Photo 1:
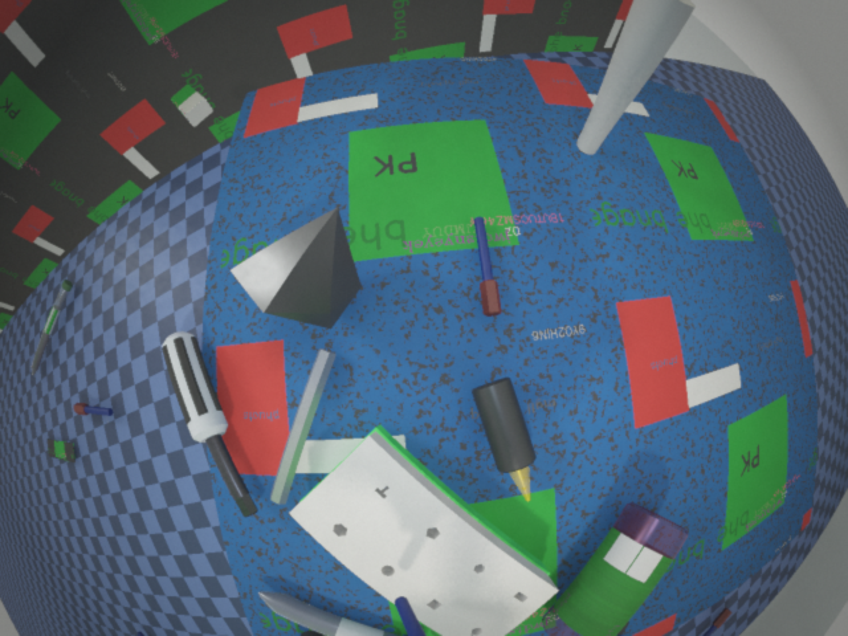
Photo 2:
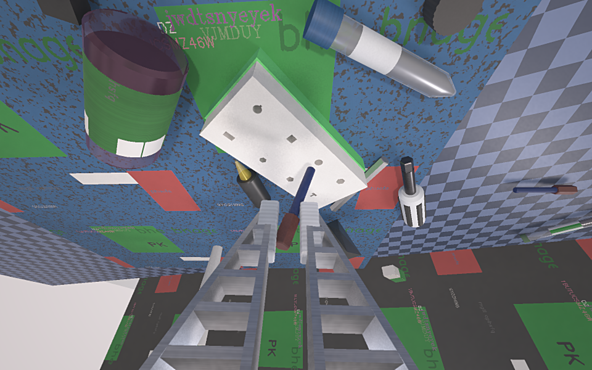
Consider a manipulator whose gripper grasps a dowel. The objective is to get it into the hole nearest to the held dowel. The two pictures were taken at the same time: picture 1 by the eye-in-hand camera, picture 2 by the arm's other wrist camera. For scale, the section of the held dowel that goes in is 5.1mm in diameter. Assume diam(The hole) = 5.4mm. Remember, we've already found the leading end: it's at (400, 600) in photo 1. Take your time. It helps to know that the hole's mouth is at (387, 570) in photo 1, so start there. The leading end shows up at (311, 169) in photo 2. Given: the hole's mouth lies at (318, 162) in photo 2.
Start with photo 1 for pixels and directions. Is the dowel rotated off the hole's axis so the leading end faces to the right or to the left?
Left

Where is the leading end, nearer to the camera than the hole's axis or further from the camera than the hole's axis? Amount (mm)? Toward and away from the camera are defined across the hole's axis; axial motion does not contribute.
Further, 6 mm

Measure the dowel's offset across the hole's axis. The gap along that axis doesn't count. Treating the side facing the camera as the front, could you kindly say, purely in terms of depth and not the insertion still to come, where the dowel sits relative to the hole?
Behind it
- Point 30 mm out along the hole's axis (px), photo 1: (377, 613)
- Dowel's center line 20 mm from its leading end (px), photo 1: (415, 632)
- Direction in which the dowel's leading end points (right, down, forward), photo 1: [-0.29, 0.21, 0.93]
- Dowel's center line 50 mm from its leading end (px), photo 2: (280, 245)
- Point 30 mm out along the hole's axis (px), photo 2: (321, 201)
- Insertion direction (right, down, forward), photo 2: [0.02, -0.80, 0.61]
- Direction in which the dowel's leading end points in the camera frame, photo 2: [0.32, -0.74, 0.59]
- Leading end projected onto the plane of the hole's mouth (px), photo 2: (310, 154)
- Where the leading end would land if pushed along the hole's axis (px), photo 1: (403, 584)

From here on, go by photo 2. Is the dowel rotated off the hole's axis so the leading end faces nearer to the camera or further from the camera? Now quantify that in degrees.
Further, 3 deg

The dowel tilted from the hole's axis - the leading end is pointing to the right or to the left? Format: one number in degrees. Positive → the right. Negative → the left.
17

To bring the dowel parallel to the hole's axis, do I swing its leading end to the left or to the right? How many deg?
Left, 17 deg
